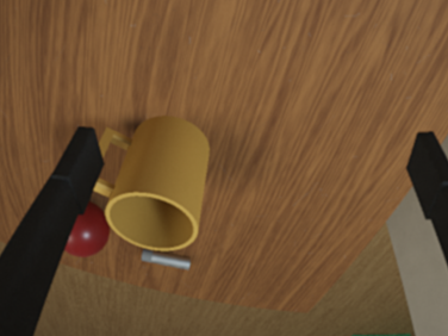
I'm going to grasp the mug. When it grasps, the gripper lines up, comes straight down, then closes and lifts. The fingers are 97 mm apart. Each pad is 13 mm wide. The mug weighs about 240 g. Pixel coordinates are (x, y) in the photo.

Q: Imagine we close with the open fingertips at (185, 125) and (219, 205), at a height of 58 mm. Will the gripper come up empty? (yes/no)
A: yes
